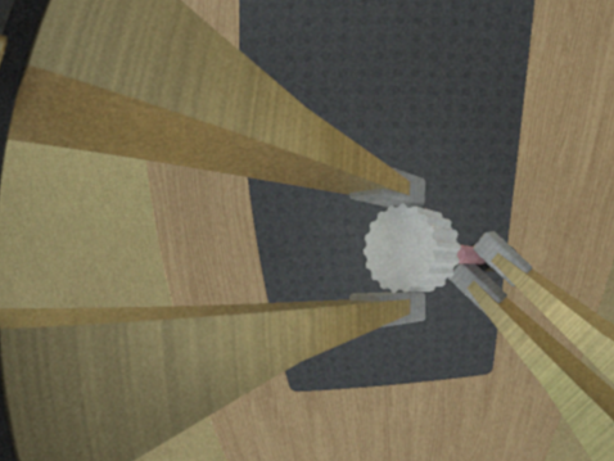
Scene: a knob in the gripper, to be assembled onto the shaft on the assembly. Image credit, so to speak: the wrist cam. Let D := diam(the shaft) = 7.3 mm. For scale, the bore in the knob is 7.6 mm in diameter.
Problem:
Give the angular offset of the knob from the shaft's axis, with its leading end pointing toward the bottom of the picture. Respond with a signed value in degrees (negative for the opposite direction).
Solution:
0

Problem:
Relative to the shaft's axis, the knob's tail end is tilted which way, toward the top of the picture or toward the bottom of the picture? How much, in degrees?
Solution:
0 degrees
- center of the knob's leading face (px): [423, 250]
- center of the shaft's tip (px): [456, 253]
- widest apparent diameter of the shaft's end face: 16 px
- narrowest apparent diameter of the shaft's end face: 14 px
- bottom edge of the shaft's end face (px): [455, 261]
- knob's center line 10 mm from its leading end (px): [408, 249]
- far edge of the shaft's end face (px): [449, 253]
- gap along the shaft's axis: 24 mm
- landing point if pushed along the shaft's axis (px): [456, 253]
